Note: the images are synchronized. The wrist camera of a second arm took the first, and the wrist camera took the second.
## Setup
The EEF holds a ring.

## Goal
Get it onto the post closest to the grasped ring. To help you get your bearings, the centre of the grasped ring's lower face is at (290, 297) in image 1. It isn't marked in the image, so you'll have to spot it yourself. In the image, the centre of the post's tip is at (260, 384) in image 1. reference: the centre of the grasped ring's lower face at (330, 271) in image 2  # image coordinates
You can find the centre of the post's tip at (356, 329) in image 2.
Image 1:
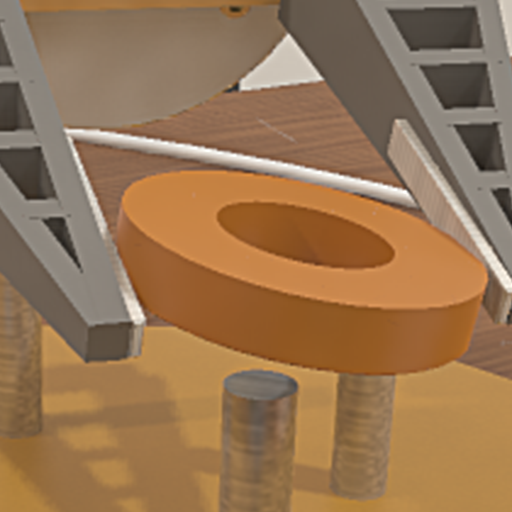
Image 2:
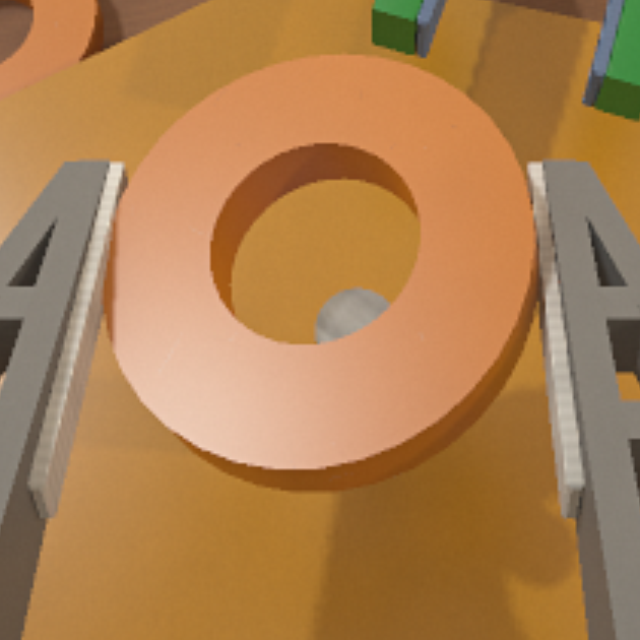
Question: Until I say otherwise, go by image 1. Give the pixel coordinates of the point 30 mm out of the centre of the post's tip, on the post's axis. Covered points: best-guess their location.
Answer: (273, 125)

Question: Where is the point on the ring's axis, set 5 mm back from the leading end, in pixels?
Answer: (300, 255)

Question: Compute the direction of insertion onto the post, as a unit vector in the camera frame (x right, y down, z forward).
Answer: [-0.03, 0.89, 0.45]

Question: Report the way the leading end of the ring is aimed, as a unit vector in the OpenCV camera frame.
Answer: [-0.20, 0.88, 0.44]

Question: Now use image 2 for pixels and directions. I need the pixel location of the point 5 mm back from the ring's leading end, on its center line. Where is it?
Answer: (319, 249)

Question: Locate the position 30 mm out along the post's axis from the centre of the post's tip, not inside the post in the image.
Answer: (347, 210)

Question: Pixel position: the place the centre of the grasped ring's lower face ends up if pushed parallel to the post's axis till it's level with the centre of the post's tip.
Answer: (335, 310)

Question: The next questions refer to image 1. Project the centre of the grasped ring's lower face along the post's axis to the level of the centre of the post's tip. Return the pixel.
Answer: (285, 389)

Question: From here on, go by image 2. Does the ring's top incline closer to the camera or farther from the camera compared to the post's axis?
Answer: farther

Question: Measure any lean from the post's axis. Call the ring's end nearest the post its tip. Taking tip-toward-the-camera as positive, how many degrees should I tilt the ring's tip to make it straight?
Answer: -4 degrees

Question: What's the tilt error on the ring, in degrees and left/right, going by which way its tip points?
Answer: 9° right

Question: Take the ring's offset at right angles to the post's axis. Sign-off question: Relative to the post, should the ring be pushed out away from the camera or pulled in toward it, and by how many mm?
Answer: In toward the camera, 2.2 mm

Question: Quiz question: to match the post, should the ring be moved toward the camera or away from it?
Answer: Toward it

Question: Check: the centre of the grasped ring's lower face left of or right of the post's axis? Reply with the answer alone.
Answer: left

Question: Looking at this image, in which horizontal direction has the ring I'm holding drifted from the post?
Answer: To the left.

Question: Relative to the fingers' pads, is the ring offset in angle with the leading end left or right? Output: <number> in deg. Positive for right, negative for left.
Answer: +9

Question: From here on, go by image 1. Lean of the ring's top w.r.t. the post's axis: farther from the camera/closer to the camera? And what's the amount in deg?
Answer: 1° farther
